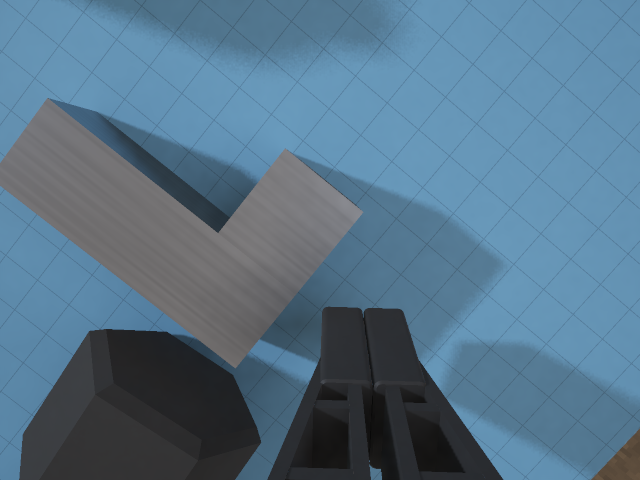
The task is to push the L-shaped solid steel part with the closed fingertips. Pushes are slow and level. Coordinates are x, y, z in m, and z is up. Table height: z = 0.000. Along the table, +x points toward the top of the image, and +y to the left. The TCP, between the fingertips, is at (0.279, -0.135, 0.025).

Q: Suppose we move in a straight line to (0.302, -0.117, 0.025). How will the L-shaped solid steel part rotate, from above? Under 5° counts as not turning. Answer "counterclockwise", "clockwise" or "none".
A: counterclockwise

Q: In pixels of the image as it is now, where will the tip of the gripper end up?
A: (294, 254)

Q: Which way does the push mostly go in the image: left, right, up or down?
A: up

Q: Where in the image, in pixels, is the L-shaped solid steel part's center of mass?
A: (195, 227)

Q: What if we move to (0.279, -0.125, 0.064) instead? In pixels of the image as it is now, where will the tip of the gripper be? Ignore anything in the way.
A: (322, 404)

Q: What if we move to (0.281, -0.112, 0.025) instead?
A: (276, 333)
